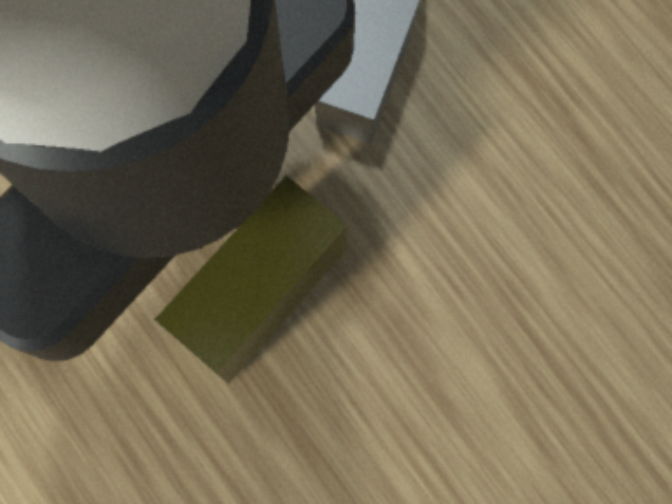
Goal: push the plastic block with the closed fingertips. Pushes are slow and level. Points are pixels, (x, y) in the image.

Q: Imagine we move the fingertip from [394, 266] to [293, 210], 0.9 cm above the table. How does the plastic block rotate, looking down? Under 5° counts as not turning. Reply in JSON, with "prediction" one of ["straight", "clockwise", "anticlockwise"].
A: {"prediction": "anticlockwise"}
